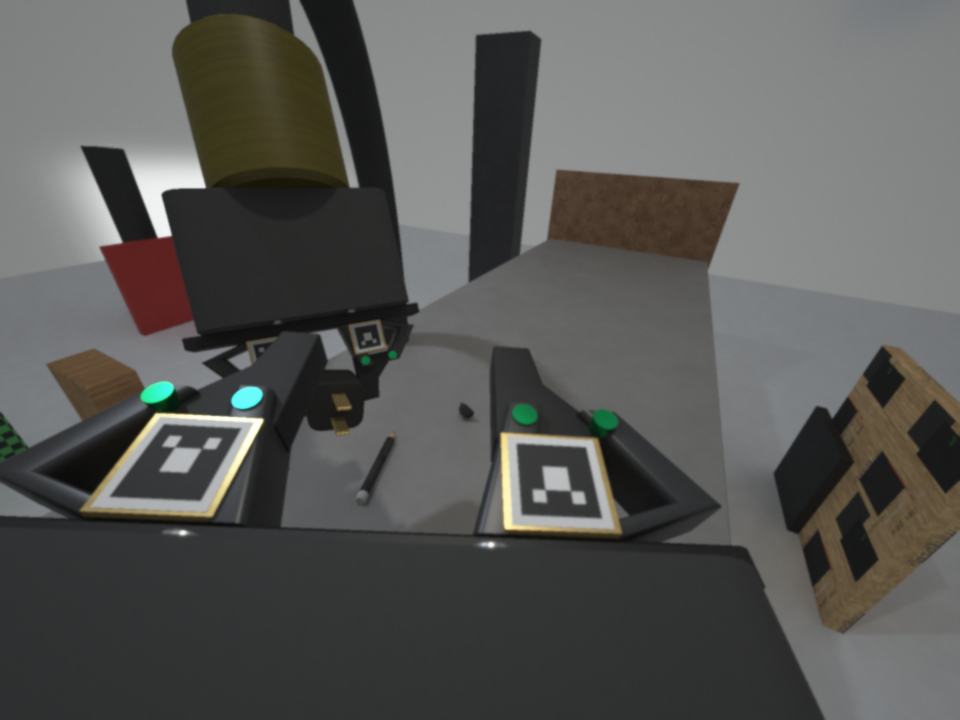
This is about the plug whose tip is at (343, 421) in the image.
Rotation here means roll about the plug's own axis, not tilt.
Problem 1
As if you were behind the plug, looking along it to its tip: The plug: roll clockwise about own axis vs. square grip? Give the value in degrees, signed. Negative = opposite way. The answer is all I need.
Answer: -13
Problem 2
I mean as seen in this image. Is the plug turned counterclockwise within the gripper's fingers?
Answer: No
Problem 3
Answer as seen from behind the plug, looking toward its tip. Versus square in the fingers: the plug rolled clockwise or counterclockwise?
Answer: Counterclockwise
